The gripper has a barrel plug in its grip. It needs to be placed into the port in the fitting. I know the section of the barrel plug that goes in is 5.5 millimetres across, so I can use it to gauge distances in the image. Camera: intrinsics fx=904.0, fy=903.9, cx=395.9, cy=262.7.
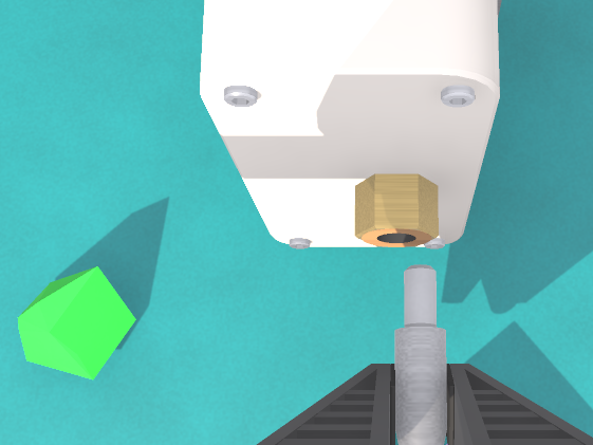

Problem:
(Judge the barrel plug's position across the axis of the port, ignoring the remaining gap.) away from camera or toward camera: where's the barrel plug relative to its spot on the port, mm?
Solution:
away from camera, 11 mm
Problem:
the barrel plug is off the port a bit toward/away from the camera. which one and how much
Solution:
away, 11 mm
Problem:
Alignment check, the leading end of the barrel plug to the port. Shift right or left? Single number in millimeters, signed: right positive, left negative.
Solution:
-4
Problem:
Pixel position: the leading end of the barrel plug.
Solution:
[420, 267]
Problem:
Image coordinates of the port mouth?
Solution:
[396, 238]
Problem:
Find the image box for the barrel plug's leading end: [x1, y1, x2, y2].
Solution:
[408, 264, 431, 269]
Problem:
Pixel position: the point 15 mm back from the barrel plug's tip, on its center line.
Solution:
[420, 354]
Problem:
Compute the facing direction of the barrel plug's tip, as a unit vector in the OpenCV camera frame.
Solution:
[0.00, -0.97, 0.24]
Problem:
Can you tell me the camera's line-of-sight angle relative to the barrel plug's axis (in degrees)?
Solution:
77
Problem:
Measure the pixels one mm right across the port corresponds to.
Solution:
6.3
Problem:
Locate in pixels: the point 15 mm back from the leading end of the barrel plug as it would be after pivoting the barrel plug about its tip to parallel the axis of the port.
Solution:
[420, 354]
